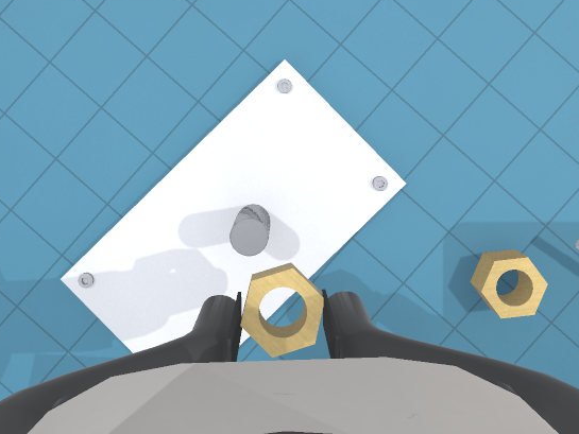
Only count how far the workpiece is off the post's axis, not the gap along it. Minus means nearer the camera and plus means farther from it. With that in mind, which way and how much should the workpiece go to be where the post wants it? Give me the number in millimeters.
-11.0 mm
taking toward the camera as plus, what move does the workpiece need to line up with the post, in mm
+11.0 mm
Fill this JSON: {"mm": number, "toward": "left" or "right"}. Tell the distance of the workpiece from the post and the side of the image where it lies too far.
{"mm": 9.4, "toward": "right"}
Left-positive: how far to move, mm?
9.4 mm
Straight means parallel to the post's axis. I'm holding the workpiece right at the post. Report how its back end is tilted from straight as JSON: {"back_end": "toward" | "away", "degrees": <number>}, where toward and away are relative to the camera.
{"back_end": "toward", "degrees": 9}
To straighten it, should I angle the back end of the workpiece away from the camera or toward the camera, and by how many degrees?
Away from the camera, 9 degrees
